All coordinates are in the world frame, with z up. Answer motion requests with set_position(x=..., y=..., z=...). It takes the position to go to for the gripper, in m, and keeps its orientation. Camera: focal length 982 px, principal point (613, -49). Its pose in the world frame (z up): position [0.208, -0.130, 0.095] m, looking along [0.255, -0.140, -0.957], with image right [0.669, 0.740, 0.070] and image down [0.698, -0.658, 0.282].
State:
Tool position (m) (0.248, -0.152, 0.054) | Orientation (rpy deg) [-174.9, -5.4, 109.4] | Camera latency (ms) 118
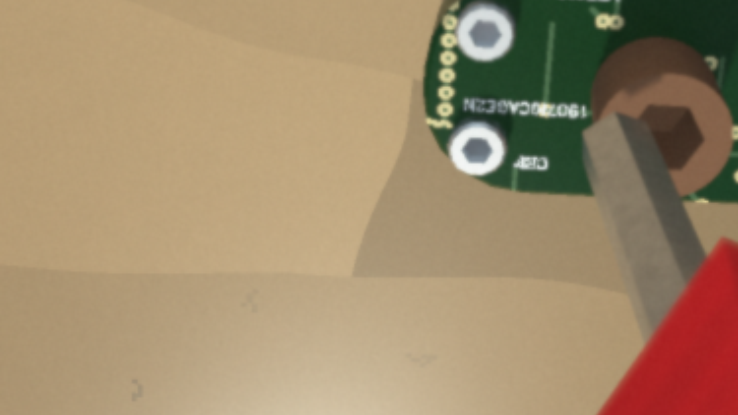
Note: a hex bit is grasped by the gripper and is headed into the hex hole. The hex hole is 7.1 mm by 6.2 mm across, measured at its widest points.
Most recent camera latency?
118 ms
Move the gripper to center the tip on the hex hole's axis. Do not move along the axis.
set_position(x=0.253, y=-0.150, z=0.054)
